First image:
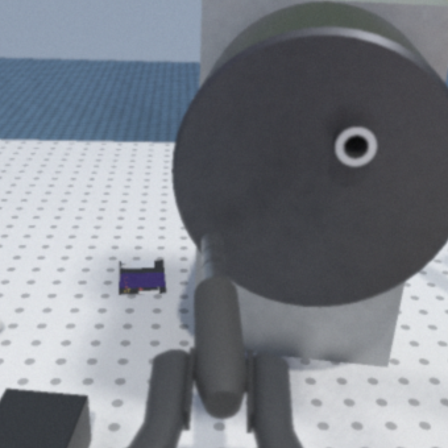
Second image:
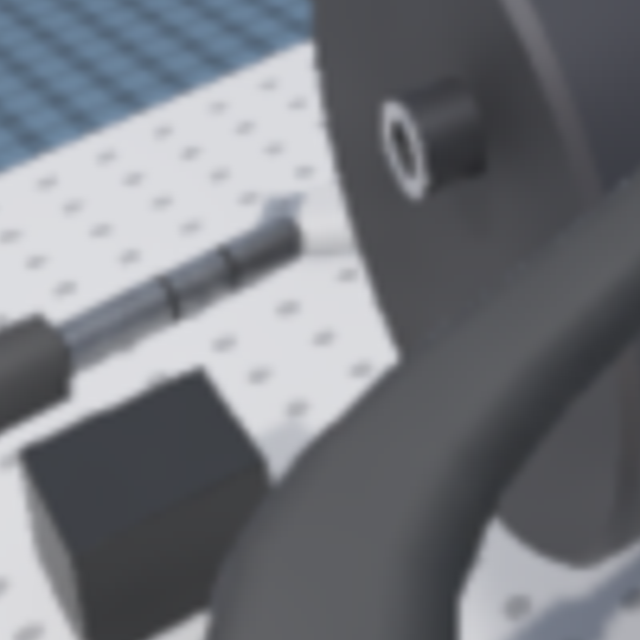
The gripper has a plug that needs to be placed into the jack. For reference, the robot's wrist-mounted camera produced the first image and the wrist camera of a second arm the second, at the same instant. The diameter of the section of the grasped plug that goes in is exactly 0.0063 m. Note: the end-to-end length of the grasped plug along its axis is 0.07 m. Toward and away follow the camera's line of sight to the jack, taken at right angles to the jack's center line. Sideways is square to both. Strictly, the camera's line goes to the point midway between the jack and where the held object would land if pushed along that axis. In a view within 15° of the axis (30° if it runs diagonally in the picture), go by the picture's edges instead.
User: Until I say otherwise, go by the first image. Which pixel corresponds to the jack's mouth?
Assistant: (356, 146)

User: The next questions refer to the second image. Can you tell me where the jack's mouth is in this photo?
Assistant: (403, 149)

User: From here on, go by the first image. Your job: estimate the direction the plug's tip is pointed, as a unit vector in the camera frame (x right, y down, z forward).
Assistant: [-0.03, -0.46, 0.89]

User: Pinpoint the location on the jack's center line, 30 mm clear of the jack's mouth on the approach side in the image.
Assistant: (365, 190)

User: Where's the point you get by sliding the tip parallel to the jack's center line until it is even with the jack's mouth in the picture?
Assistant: (213, 238)

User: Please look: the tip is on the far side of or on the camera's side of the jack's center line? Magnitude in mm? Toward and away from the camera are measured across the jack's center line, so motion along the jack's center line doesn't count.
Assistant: Far side, 30.5 mm

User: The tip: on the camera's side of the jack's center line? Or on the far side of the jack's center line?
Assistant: Far side

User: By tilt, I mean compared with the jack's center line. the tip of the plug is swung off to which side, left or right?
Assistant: left

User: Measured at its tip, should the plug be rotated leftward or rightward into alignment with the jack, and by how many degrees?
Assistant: Rightward, 9°

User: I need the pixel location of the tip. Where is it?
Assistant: (212, 240)

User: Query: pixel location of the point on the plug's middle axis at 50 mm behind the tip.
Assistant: (218, 343)

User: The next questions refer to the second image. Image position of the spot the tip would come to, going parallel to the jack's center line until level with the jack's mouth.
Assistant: (308, 229)

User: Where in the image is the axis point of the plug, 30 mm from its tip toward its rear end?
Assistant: (52, 356)

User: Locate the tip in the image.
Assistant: (296, 235)

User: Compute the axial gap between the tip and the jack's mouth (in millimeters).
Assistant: 1.6 mm

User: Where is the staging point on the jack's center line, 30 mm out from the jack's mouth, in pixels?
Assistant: (103, 264)

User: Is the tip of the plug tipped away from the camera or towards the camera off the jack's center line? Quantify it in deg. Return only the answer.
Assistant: Away, 8°

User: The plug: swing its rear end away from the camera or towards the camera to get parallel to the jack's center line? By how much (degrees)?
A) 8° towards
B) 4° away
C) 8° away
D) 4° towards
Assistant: C
